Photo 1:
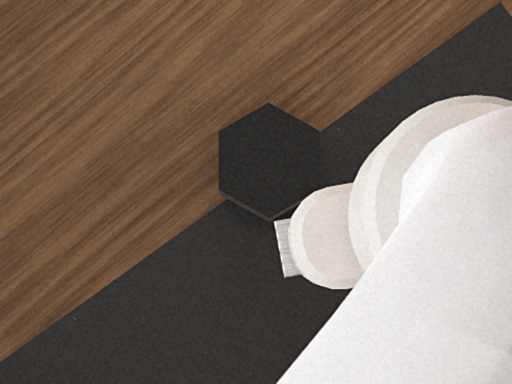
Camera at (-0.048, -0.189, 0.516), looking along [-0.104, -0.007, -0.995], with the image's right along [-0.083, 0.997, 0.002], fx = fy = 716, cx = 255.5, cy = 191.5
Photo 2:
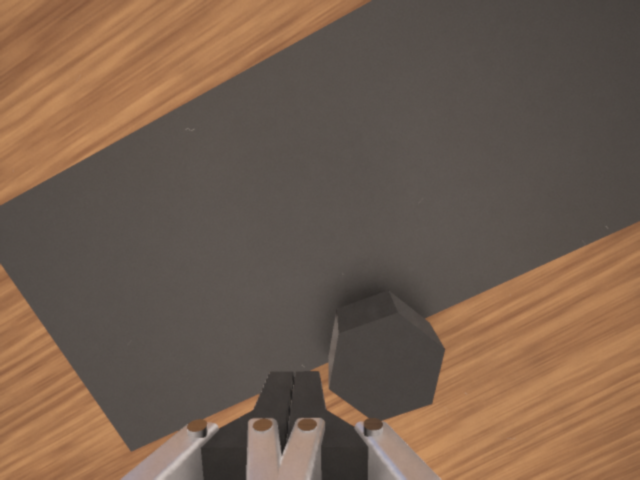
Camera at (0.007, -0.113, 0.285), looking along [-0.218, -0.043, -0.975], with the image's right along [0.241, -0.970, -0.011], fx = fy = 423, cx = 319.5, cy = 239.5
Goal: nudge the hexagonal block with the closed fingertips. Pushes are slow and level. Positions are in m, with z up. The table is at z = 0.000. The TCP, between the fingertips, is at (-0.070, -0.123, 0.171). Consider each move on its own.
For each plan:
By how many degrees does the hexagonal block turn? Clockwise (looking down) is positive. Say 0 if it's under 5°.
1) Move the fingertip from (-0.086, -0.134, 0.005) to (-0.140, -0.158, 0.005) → -37
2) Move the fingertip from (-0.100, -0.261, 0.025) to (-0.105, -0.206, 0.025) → -13
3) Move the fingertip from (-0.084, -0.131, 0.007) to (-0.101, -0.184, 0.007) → 27
